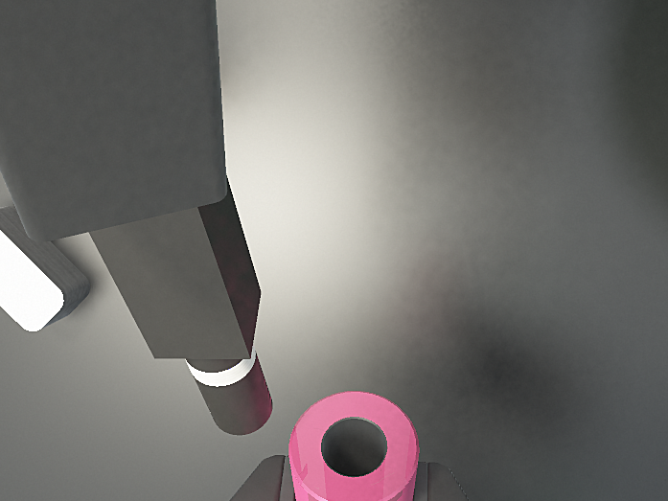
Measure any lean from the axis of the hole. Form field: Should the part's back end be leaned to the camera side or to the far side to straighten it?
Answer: The back end should be leaned 2° to the camera side.
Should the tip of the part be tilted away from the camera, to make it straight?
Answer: Yes
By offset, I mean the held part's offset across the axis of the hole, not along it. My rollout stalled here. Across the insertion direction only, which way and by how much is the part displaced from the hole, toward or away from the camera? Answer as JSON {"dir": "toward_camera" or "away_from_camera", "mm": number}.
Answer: {"dir": "away_from_camera", "mm": 2.5}
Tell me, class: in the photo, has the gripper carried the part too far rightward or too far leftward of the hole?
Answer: It has carried it too far leftward.
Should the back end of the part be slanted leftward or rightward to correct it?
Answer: It should be slanted rightward.
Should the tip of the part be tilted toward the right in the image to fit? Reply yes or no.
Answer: no
